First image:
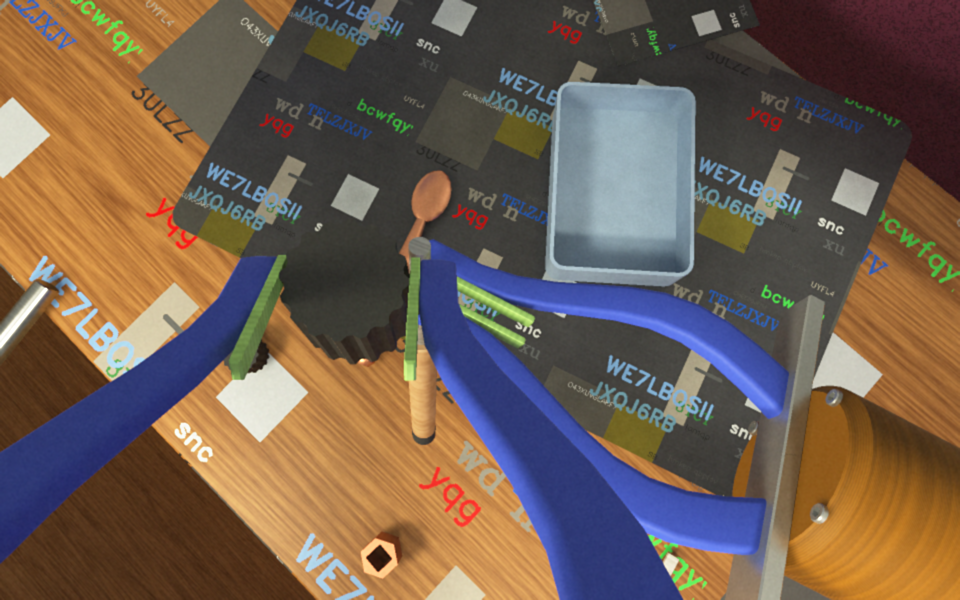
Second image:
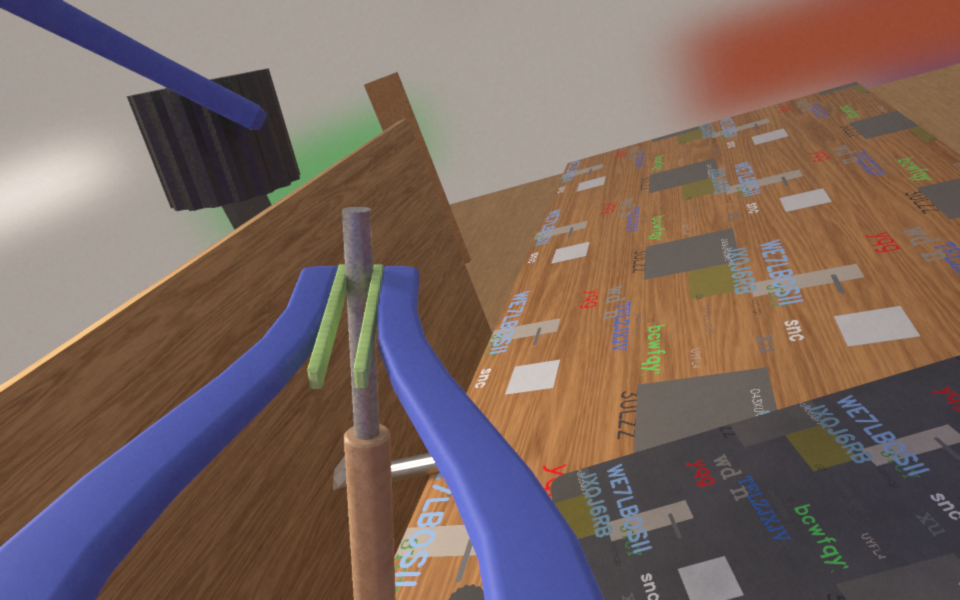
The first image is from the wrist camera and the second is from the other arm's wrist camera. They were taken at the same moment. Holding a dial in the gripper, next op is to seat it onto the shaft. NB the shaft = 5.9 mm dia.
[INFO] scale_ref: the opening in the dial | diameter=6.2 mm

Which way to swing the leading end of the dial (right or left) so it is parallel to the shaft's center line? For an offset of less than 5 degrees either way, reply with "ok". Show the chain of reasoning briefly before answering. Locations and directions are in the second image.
Leading end at (237,190)
10 mm back along its center line: (221,143)
If it were straight, that would be at (232,141)
The difference has a component of 11.0 px left
At about 5.23 px/mm, that's 11.0 / 5.23 = 2.1 mm
Its rear end leans asin(2.1 / 10) = 12° that way, so its leading end points right
=> Left
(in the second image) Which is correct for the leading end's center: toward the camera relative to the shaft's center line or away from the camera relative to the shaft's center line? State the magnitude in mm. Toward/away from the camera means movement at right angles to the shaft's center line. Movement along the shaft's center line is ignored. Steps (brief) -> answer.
The second image: leading end at (237,190), shaft at (356,209)
The first image: leading end at (358,309), shaft at (419,245)
Let g be the gap along the axis, d the offset away from the second image's camera, and s the offset to the right in the second image
s ≈ -23.6 mm
In the second image it looks 4.4 mm out along the axis: 0.98 g + 0.19 d + 0.02 s = 4.4
In the first image it looks -15.0 mm across the axis (right is positive): -0.97 d + 0.24 s = -15.0
Solving: g = 3.1 mm, d = 9.6 mm
=> Away, 9.6 mm
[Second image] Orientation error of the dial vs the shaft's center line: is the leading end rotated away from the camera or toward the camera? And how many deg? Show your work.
Leading end at (237,190)
10 mm back along its center line: (221,143)
If it were straight, that would be at (232,141)
The difference has a component of 0.1 px toward the camera
At about 0.64 px/mm, that's 0.1 / 0.64 = 0.2 mm
Its rear end leans asin(0.2 / 10) = 1° that way, so its leading end points away from the camera
=> Away, 1 degree
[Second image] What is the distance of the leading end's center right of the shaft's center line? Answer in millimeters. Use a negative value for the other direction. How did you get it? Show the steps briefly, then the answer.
Leading end at (237,190), shaft at (356,209)
Gap along the axis ≈ 3.0 mm
Pushed straight on, it lands at (239,204)
Its miss has a component of 116.6 px left
Scale that way ≈ 4.94 px/mm
Offset = 116.6 / 4.94 = 23.6 mm
=> -23.6
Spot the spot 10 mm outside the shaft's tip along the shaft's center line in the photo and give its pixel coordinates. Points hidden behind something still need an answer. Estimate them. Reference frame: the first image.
(419,222)
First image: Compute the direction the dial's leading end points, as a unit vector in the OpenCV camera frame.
[-0.06, 0.31, 0.95]
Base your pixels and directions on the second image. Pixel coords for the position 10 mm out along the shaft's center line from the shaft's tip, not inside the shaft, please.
(354,160)
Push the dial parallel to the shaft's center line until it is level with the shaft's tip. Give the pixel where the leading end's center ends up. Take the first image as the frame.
(359,315)
